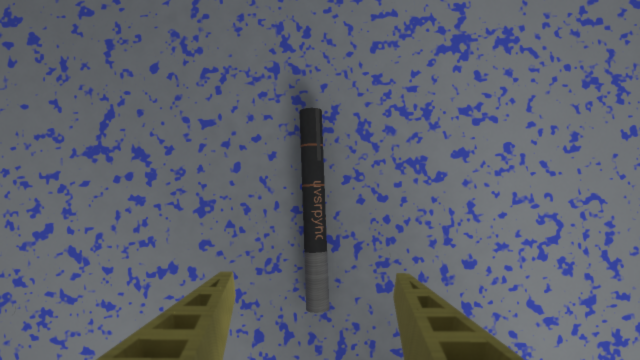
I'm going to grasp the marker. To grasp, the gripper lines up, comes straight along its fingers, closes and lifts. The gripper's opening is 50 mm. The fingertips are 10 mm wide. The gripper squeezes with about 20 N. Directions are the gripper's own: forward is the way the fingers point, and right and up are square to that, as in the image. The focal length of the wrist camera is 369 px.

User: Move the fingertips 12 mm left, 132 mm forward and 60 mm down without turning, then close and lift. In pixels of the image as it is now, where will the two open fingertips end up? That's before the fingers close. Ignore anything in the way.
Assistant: (262, 218) and (333, 219)

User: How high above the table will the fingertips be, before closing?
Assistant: 8 mm

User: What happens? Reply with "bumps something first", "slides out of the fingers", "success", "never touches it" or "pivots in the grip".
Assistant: success
